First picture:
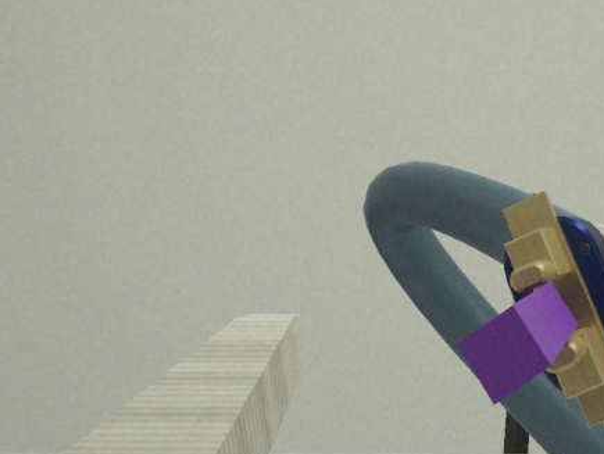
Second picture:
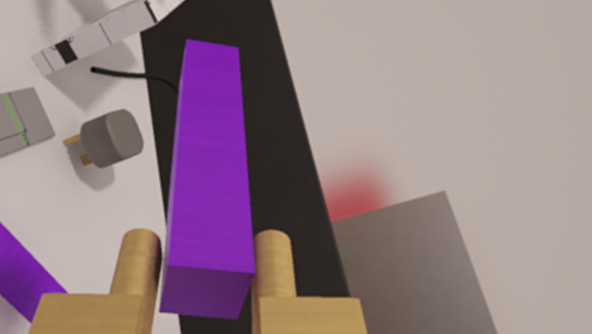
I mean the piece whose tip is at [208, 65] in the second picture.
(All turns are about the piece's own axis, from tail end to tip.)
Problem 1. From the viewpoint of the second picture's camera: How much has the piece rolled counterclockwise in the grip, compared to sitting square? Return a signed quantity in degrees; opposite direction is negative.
-11
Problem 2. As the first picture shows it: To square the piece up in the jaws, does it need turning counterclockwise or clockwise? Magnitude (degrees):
Clockwise, 11 degrees
